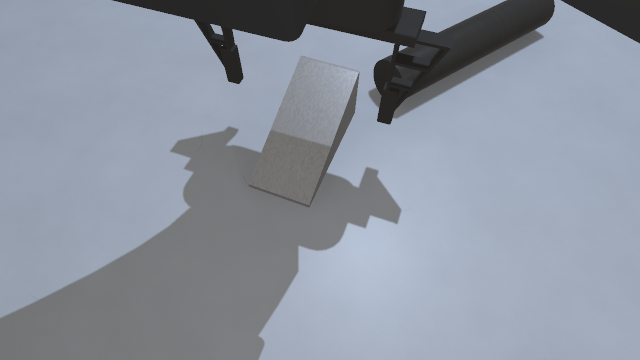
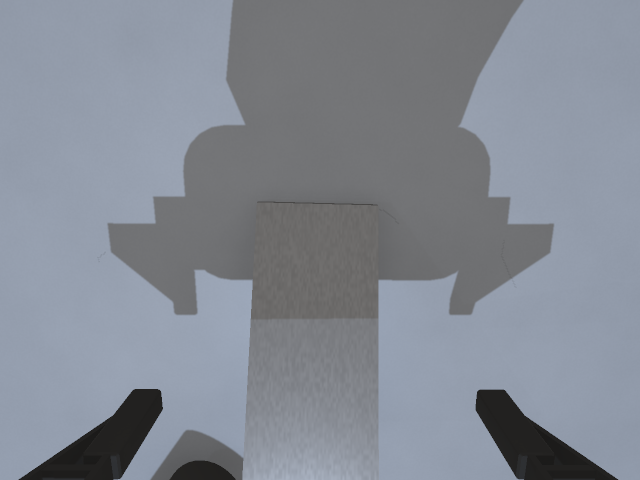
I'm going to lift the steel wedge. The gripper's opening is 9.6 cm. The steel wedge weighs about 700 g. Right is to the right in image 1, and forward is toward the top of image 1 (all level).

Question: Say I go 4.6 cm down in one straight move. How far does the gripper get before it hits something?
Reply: About 3.8 cm
